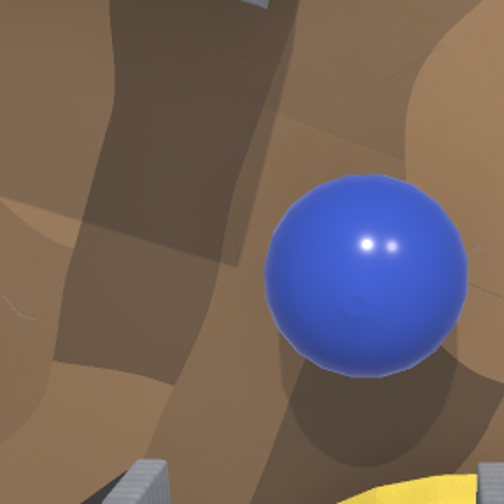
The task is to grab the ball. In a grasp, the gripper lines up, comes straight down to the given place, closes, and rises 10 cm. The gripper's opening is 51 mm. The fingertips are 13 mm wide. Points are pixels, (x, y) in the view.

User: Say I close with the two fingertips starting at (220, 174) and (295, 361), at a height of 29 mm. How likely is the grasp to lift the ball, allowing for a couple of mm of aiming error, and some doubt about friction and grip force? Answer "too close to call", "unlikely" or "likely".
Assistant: unlikely
